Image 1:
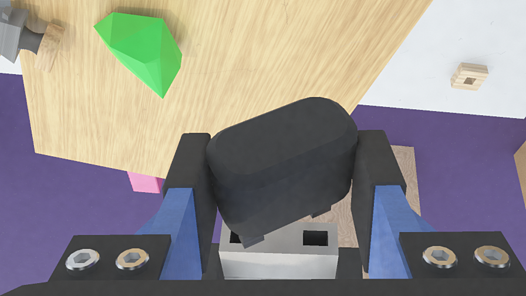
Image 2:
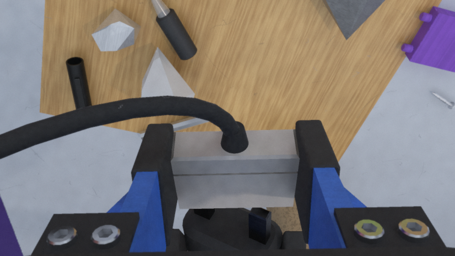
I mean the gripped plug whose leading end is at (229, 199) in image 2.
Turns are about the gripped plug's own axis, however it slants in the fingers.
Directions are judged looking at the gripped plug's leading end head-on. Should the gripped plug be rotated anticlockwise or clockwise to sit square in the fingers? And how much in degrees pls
26 deg anticlockwise
